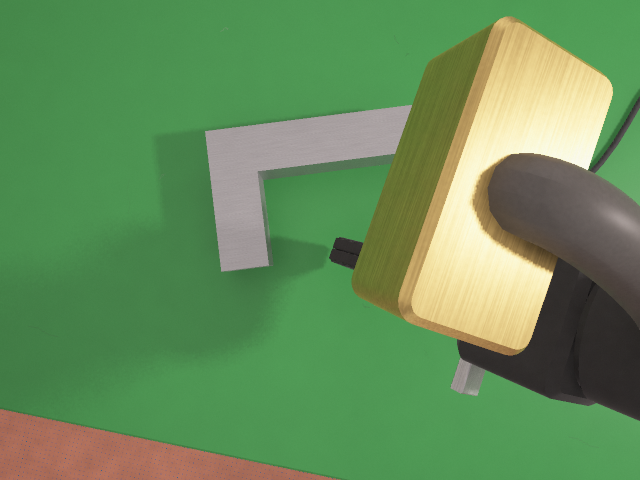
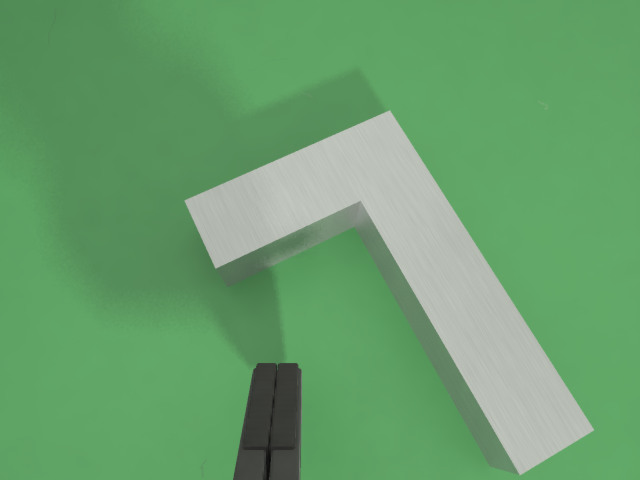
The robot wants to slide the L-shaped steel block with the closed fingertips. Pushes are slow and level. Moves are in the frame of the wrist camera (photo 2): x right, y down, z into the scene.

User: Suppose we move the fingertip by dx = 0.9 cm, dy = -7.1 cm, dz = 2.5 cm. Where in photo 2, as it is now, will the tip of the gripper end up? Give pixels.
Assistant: (307, 185)

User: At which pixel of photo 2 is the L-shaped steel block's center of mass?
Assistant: (387, 260)

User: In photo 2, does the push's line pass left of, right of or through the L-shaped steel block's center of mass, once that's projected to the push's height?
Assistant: Left of it

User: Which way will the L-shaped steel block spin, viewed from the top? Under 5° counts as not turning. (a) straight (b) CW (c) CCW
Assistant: b

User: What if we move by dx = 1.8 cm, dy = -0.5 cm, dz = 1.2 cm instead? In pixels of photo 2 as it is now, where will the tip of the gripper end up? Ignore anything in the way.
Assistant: (330, 369)
